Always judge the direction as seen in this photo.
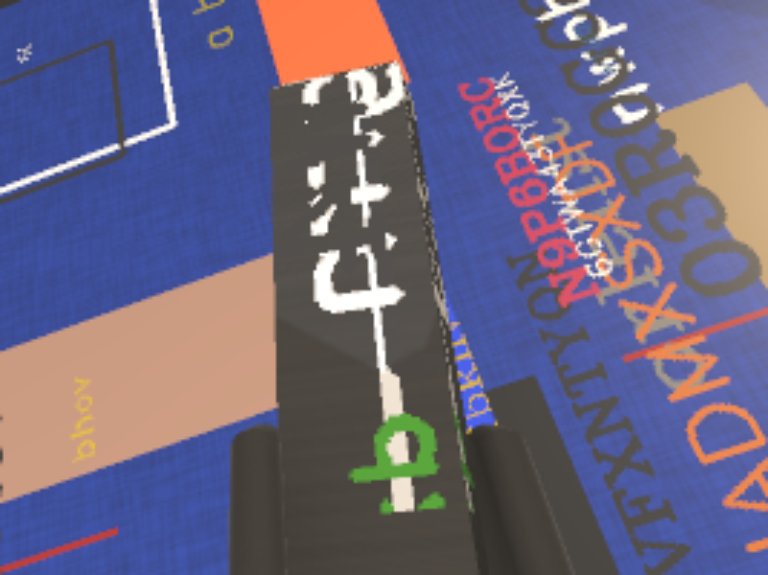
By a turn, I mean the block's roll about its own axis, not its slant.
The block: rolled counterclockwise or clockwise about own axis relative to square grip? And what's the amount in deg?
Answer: 19 degrees counterclockwise
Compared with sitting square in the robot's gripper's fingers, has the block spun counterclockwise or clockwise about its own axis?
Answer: Counterclockwise
